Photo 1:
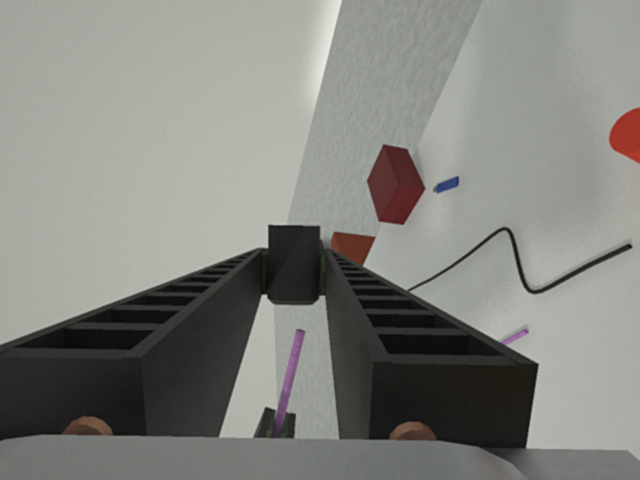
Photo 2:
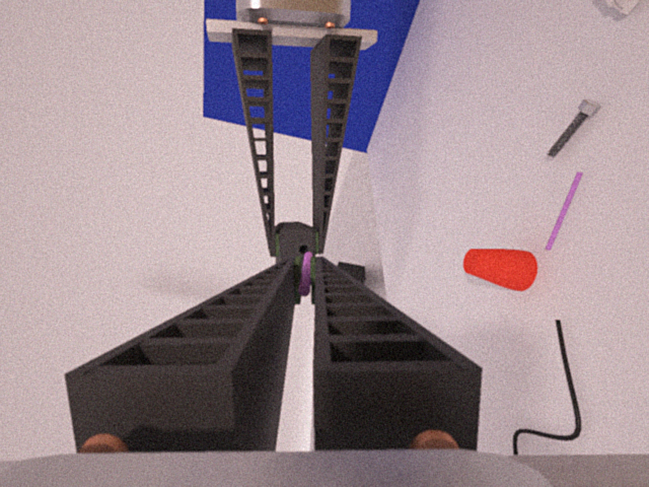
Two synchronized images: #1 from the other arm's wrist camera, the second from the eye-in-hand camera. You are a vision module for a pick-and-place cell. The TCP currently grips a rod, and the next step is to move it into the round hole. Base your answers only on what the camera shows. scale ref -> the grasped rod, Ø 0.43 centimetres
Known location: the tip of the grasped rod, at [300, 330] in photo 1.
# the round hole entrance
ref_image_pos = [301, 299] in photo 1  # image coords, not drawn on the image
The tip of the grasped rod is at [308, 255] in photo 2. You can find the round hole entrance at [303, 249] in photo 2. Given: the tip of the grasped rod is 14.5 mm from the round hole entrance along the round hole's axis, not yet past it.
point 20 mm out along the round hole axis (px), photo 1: [300, 343]
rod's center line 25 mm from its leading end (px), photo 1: [288, 383]
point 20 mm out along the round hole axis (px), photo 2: [310, 254]
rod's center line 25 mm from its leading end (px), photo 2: [307, 265]
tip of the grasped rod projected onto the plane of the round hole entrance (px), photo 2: [303, 251]
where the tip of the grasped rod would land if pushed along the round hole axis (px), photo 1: [301, 298]
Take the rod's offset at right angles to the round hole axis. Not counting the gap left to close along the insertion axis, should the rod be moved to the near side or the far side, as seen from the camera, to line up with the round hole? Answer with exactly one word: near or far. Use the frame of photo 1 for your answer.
near
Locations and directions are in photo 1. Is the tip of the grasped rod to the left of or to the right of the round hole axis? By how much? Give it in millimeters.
0 mm
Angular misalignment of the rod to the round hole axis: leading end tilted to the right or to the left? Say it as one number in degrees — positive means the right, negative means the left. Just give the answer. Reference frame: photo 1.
12
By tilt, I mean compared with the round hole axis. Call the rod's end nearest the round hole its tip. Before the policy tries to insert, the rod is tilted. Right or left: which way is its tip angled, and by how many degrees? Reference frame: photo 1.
Right, 12 degrees
